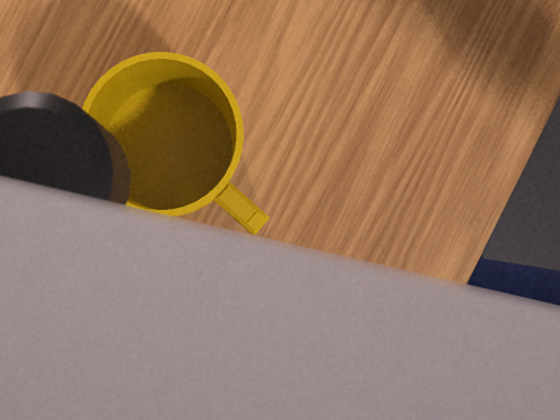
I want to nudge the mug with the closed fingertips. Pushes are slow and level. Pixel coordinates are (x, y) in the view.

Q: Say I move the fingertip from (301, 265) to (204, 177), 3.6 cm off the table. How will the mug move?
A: It slides along with almost no turn.
